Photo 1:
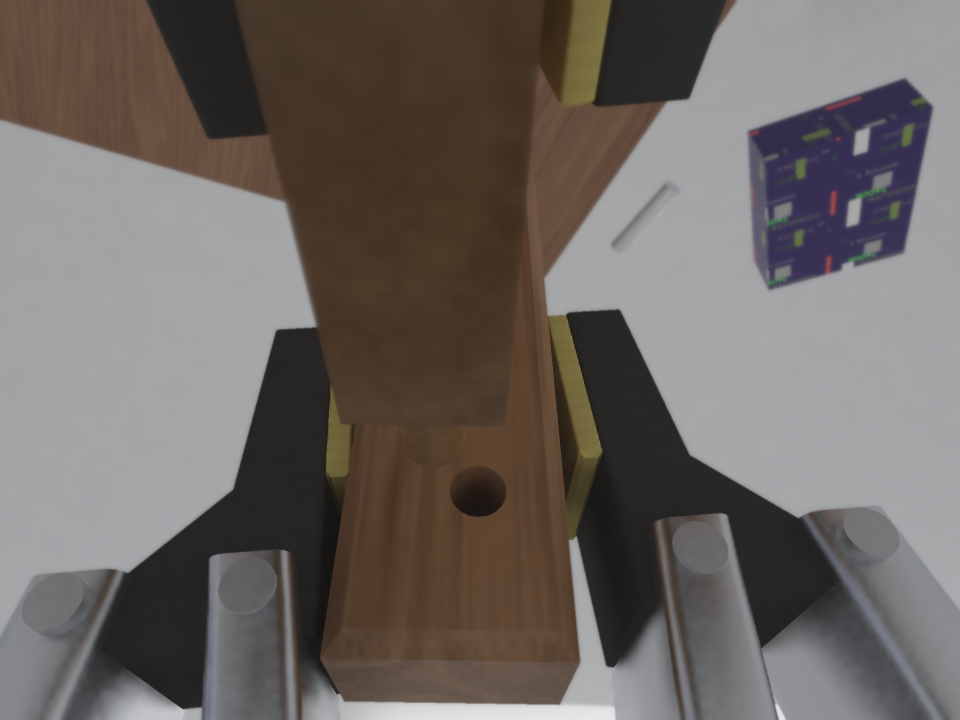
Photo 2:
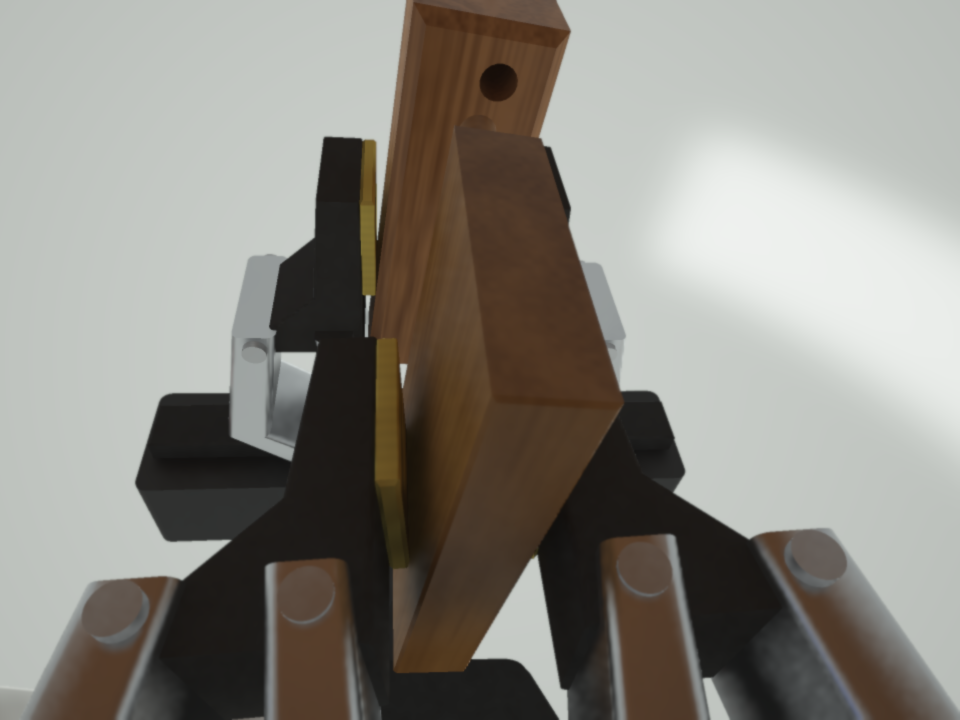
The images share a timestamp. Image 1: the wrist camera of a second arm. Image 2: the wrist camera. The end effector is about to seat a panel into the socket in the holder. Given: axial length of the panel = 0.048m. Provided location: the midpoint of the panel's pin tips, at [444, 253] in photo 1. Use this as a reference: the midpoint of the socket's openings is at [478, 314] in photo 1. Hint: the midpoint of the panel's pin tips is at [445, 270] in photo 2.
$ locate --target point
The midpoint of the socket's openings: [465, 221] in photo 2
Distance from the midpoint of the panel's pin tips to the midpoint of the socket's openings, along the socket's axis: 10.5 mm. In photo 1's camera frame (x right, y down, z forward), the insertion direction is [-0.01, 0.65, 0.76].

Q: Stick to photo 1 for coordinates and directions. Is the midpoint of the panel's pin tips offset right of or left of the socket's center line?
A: left

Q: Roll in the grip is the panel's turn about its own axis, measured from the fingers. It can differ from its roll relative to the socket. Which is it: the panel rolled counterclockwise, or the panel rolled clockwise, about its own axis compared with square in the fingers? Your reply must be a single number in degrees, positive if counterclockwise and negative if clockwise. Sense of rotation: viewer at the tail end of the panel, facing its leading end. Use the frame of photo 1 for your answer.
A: -10.6

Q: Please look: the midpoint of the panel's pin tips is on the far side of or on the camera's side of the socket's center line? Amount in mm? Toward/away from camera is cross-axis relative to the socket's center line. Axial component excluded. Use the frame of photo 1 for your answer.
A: 1.8 mm to the camera's side

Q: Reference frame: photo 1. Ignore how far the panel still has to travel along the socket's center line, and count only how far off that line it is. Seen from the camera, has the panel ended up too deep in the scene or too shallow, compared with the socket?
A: Too shallow

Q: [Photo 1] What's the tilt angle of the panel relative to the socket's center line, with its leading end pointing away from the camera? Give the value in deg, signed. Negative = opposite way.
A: 0.0

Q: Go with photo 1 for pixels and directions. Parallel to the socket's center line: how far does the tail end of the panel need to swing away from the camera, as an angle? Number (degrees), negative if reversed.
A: 0.0

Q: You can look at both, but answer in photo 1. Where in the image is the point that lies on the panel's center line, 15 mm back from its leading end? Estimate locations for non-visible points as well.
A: [441, 112]

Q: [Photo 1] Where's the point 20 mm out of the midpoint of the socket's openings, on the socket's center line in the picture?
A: [483, 159]

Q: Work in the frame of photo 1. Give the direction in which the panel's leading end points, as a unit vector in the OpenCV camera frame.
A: [-0.01, 0.65, 0.76]

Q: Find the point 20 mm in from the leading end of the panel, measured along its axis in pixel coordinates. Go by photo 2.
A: [454, 370]

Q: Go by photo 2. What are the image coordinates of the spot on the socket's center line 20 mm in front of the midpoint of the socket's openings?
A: [477, 307]

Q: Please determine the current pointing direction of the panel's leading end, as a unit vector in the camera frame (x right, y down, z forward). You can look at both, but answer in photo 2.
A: [-0.08, -0.74, 0.67]

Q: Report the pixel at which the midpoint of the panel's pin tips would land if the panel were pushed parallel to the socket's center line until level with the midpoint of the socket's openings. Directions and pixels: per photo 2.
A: [441, 227]

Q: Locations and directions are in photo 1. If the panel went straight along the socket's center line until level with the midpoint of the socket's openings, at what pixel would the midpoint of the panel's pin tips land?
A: [446, 325]
